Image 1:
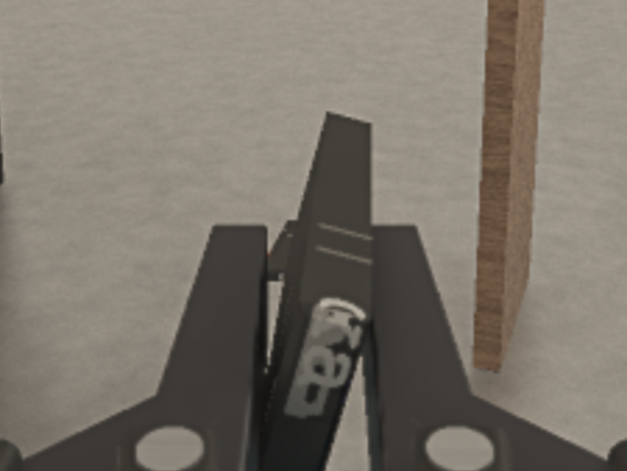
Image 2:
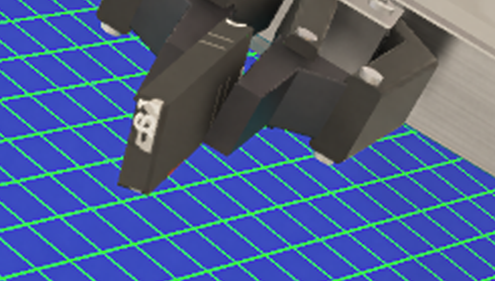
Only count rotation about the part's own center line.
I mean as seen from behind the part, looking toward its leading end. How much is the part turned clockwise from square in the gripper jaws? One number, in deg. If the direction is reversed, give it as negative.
15

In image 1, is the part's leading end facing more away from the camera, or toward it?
away

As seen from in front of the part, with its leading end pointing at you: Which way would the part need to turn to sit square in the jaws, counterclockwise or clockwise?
clockwise
